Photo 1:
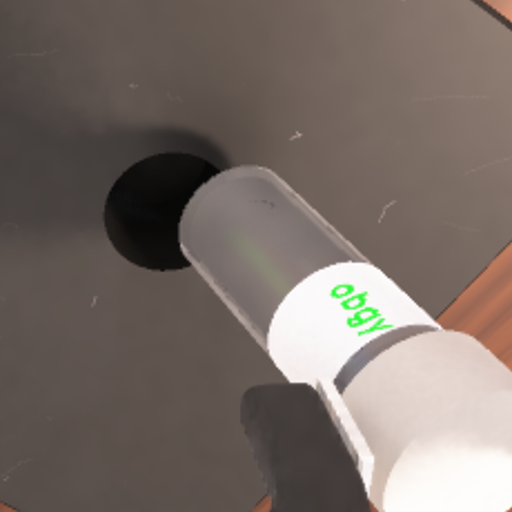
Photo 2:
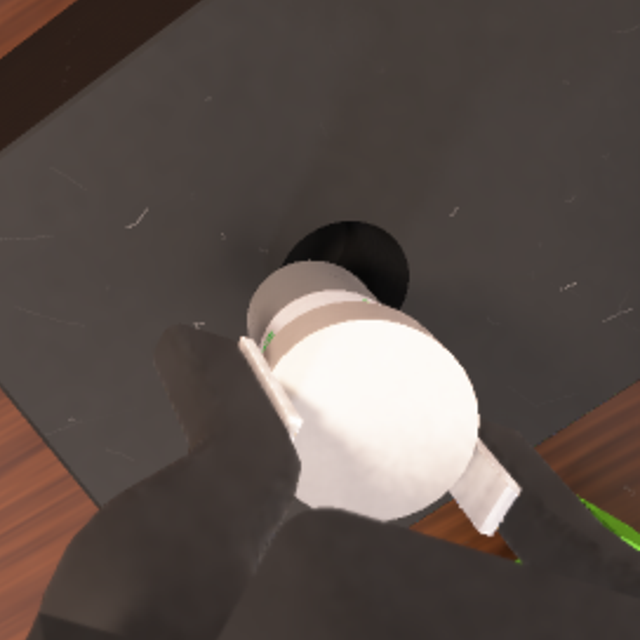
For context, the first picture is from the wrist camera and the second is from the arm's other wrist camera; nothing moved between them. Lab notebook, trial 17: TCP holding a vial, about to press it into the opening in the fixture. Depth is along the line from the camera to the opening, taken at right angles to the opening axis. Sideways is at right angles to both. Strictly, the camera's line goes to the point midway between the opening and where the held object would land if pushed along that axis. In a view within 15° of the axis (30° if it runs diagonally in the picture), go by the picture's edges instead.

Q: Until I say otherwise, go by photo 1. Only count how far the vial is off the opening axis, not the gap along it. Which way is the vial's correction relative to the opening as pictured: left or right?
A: Left

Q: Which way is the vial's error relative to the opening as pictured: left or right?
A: Right

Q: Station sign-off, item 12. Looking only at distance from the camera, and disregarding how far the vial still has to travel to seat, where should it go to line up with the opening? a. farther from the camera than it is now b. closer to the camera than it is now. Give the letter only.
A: a

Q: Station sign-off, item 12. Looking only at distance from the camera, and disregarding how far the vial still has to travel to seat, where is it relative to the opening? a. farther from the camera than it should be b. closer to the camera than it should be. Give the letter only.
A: b

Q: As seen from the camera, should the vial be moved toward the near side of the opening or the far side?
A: far

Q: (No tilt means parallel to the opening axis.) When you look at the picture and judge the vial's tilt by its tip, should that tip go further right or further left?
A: The tip should go further right.

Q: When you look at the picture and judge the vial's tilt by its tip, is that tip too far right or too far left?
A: The tip is too far left.

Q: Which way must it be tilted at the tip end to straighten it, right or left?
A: right

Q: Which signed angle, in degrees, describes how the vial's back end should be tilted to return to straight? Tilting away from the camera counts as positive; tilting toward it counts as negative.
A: -11°
